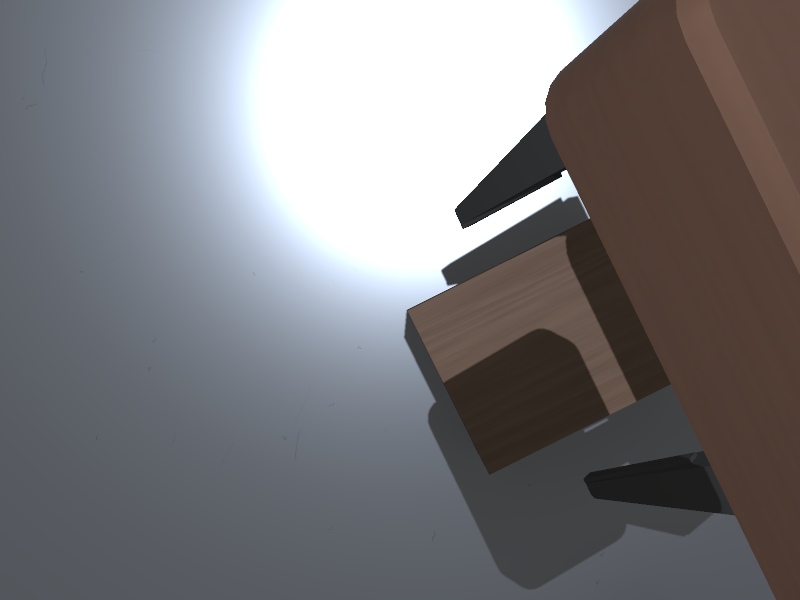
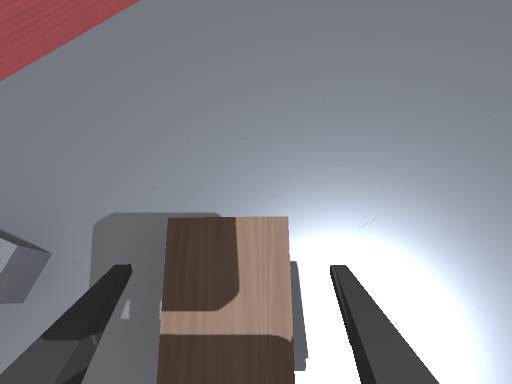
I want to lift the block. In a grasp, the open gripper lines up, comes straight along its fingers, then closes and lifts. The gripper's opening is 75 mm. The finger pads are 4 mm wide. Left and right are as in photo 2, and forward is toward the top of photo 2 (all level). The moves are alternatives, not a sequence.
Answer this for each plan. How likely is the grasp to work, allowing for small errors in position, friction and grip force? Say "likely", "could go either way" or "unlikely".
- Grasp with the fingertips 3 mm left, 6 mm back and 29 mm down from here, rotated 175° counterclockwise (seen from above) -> likely
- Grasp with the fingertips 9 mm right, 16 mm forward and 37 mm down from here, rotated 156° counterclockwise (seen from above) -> unlikely
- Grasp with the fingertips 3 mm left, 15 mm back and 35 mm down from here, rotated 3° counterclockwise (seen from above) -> likely
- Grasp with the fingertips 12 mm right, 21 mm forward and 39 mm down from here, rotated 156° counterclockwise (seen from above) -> unlikely
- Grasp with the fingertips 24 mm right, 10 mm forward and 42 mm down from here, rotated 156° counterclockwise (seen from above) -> unlikely
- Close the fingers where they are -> unlikely
